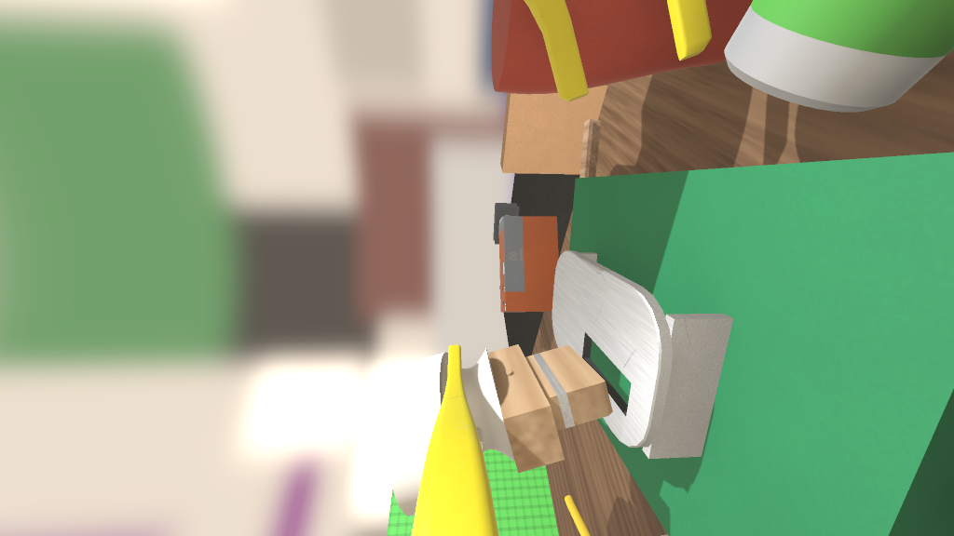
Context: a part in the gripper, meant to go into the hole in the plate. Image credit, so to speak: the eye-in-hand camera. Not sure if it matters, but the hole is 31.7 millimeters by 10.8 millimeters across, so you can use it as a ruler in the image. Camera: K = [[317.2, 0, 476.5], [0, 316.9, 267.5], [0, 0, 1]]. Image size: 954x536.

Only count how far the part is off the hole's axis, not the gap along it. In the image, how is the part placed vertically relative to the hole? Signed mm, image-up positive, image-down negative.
-1.7 mm
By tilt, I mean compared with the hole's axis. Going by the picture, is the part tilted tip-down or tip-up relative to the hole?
tip-up
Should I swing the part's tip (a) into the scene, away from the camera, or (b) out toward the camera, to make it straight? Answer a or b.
a
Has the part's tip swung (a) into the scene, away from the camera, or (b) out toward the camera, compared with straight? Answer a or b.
b
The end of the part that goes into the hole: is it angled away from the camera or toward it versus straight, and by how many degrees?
Toward the camera, 7.9°
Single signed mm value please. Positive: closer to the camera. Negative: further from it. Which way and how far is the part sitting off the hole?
-1.3
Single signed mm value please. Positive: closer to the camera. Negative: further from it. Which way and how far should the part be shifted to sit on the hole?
1.3
